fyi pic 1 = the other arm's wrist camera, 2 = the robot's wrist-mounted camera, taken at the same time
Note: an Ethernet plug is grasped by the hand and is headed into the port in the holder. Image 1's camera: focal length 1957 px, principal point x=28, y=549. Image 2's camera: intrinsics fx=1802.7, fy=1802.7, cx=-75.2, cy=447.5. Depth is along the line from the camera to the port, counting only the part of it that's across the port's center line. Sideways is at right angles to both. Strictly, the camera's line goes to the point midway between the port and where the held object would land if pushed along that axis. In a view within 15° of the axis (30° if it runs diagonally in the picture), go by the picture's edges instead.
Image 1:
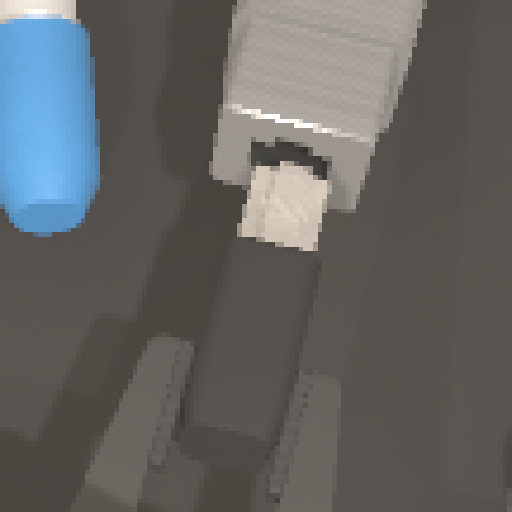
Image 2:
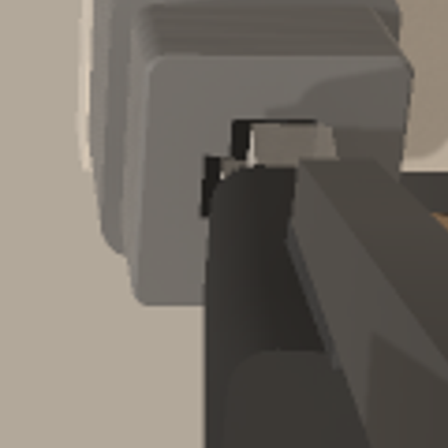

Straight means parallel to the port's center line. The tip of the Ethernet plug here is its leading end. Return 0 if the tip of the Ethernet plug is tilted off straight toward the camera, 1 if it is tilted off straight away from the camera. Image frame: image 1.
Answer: 1
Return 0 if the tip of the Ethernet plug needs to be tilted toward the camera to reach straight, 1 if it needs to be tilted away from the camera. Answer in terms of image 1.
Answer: 0
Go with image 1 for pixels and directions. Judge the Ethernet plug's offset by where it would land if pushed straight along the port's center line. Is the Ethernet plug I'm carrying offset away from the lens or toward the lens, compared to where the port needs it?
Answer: It's offset away from the lens.
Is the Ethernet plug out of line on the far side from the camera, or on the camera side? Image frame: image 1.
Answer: On the far side from the camera, 0.8 mm.
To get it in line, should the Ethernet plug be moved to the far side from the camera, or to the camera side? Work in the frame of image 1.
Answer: To the camera side, 0.8 mm.
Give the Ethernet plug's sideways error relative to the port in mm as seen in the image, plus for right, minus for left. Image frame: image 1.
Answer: +1.2 mm
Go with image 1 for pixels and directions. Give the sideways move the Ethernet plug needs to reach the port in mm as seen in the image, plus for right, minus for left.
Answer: -1.2 mm
